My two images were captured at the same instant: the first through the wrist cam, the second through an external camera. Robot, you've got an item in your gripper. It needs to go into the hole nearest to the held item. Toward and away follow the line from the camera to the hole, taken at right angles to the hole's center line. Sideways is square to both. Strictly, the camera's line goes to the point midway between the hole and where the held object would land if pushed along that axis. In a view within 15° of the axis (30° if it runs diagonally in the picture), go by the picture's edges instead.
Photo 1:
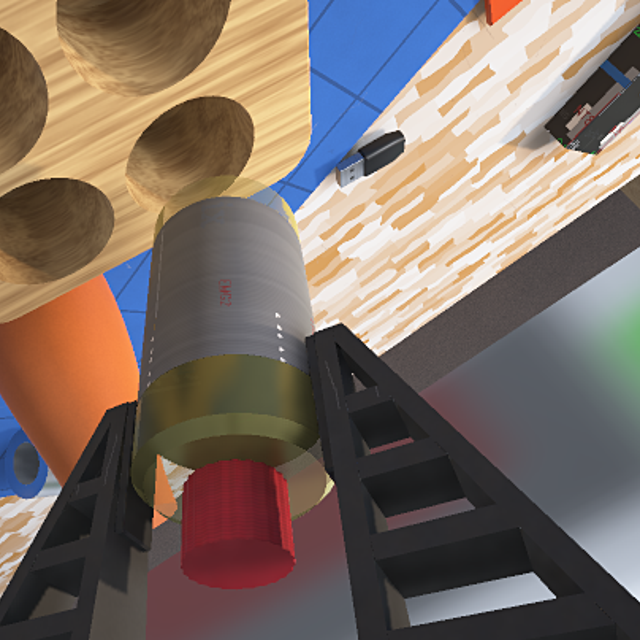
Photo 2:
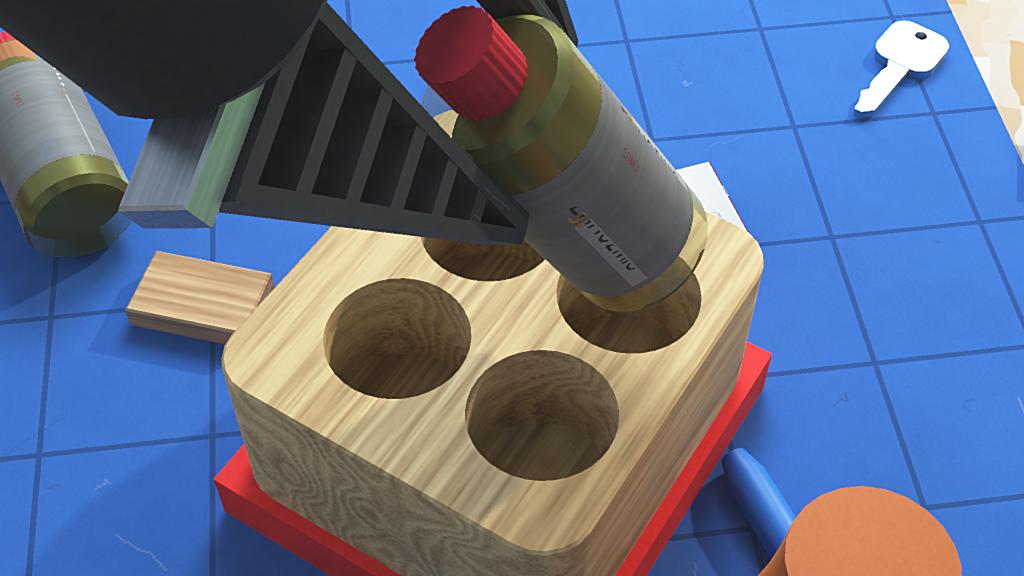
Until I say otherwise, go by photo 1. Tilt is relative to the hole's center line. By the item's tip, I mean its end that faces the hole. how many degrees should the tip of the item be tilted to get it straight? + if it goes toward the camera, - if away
+25°
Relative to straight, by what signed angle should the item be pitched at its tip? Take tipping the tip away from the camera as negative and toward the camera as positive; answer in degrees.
+25°
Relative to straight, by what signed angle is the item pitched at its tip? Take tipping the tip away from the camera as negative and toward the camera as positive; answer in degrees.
-25°
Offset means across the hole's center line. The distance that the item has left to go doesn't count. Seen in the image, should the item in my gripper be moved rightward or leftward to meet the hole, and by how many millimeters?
Rightward, 2.6 mm
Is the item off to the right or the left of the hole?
It's off to the left.
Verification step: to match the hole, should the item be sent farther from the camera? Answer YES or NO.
NO
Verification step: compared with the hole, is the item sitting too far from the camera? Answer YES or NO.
YES
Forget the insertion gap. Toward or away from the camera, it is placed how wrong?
Too far away from the camera
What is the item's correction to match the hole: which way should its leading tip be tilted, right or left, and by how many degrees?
Left, 17 degrees
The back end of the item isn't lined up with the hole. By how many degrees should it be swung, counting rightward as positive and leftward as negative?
+17°
